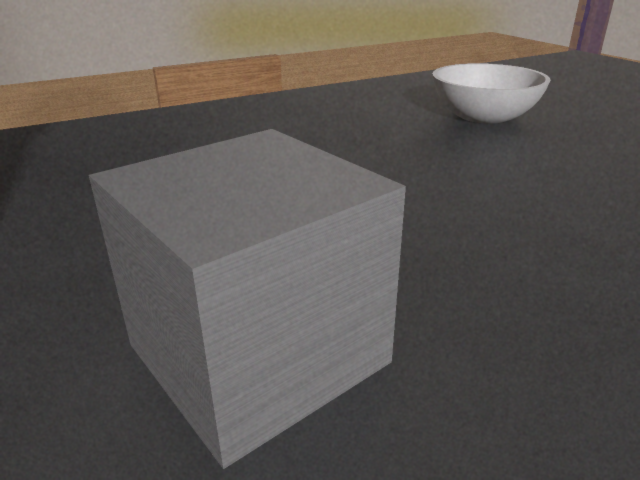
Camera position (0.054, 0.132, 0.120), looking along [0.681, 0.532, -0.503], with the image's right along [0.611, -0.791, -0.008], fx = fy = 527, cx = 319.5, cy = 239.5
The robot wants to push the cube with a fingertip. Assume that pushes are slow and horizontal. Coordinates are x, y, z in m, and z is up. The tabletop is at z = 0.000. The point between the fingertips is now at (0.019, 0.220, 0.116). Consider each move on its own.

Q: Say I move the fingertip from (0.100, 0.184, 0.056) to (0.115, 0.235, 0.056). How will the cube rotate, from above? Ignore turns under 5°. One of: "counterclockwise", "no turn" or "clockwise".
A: clockwise

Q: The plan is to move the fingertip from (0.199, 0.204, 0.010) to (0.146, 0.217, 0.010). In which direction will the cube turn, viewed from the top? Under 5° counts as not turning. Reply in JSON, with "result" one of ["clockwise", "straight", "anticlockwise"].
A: {"result": "clockwise"}

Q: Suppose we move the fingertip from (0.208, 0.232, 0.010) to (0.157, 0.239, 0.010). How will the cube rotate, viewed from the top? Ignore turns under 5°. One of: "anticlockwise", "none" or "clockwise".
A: anticlockwise

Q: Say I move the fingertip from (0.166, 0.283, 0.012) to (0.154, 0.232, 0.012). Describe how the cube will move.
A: It slides, and turns clockwise by about 25° (seen from above).

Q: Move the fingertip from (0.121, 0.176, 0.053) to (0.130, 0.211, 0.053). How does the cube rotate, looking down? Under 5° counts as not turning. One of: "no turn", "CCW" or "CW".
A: CW

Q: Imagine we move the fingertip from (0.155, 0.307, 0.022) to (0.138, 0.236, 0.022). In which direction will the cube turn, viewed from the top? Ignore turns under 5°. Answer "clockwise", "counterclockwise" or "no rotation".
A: counterclockwise

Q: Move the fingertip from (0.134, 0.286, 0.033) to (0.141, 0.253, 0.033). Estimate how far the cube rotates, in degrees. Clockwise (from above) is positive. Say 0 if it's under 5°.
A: 0
